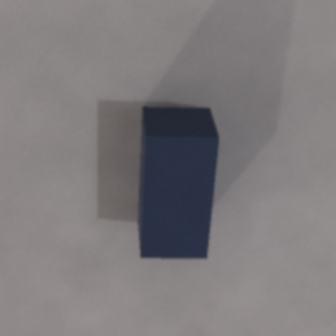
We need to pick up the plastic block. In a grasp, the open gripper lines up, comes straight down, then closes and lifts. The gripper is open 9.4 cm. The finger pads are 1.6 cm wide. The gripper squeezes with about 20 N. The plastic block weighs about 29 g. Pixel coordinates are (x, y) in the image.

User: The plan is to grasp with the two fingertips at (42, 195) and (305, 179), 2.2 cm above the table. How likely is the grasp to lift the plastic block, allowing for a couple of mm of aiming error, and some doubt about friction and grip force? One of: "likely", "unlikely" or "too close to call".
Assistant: likely
